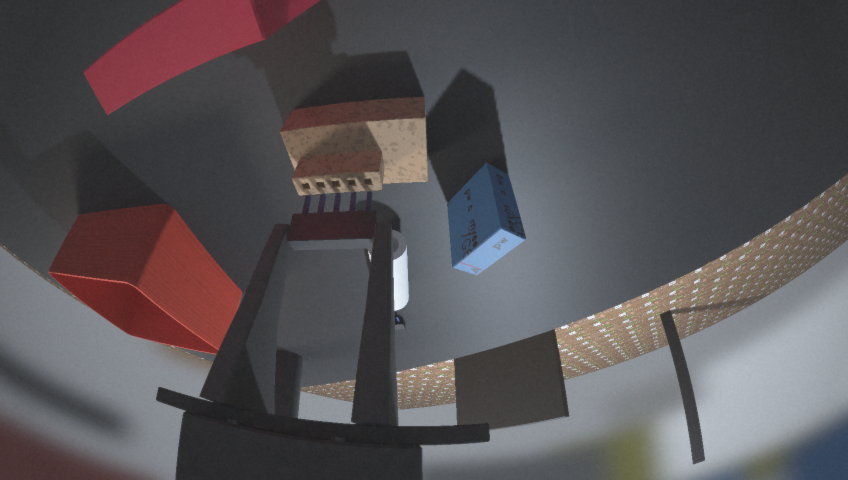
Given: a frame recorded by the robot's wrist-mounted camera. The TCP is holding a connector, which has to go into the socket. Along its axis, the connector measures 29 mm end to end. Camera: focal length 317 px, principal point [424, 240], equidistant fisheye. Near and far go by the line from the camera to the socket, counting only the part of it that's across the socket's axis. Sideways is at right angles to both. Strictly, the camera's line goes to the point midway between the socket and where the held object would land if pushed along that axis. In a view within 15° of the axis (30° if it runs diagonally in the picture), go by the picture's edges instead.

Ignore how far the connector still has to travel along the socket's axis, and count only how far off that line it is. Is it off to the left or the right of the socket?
right
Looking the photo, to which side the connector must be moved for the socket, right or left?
Left
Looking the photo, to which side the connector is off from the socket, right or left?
Right
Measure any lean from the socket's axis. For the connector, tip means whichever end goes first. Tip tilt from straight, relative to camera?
6° toward the camera.
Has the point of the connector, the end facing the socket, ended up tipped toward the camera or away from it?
Toward the camera
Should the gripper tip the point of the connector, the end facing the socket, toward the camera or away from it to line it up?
Away from it
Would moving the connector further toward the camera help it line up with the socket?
Yes
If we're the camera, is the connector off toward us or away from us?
away from us
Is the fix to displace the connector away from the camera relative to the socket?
No
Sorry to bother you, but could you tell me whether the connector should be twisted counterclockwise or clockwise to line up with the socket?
Counterclockwise
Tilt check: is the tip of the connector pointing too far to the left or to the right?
left
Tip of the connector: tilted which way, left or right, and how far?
4° to the left
